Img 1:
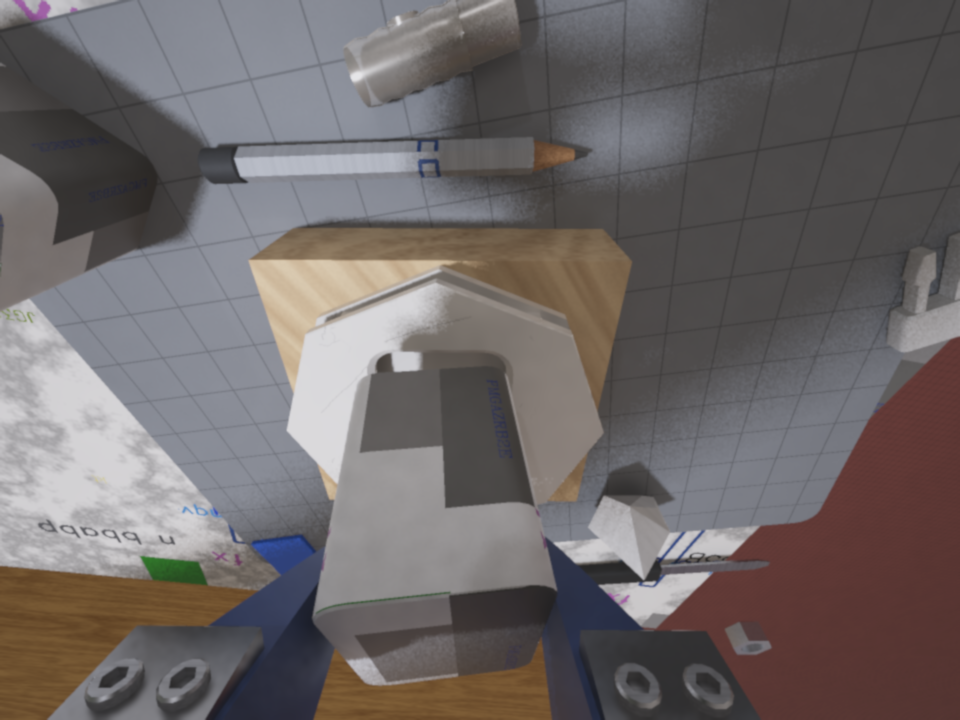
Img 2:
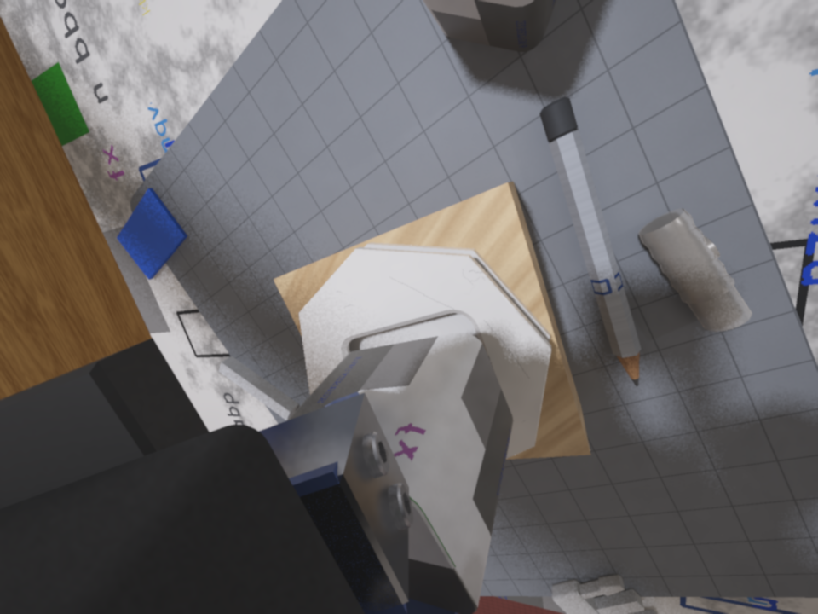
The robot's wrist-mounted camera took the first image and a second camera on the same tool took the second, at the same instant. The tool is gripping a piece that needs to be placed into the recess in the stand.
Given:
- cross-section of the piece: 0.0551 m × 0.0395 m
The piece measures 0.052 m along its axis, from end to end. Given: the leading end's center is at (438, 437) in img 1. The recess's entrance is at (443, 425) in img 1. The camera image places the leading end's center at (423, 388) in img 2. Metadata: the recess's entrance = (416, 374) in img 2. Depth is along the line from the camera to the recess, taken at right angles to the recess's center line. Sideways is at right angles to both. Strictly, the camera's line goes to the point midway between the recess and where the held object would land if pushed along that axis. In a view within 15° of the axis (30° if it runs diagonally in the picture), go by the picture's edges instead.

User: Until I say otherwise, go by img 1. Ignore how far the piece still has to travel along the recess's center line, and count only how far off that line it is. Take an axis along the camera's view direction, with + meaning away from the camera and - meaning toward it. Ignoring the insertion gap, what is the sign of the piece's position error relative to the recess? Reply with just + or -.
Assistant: -
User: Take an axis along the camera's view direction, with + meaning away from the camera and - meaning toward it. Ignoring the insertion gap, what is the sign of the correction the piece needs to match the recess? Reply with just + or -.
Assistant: +
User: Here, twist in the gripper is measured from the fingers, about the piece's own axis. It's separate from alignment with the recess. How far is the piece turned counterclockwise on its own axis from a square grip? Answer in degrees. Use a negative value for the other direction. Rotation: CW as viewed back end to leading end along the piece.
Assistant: -0.4
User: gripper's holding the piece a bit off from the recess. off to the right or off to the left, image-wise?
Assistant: to the left
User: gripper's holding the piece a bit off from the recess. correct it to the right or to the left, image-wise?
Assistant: to the right
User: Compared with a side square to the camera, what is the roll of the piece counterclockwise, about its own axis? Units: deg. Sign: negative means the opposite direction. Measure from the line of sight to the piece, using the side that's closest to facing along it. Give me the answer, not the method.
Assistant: 2.2
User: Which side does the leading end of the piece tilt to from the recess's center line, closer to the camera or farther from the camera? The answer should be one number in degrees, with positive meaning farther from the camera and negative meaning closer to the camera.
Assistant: -5.9
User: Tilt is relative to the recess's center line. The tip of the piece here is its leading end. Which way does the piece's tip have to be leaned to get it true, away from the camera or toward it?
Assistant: Away
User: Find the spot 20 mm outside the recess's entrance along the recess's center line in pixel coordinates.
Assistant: (438, 473)
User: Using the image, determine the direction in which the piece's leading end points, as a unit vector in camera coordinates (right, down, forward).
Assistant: [-0.10, -0.66, 0.75]
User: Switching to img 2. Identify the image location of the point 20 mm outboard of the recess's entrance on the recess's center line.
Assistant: (398, 404)
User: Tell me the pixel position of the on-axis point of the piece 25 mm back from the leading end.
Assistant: (392, 445)
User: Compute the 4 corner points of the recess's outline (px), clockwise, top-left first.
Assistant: (340, 343), (466, 310), (502, 408), (377, 423)
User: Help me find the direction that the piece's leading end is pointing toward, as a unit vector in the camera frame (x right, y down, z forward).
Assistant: [0.39, -0.47, 0.79]
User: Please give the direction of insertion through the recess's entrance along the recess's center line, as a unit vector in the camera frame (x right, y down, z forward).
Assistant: [0.33, -0.35, 0.88]
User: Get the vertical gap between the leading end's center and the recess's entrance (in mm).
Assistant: 13 mm
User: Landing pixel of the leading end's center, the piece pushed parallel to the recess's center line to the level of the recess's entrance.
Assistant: (432, 370)
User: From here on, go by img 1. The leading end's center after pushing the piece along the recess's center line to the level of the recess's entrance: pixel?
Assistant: (441, 408)
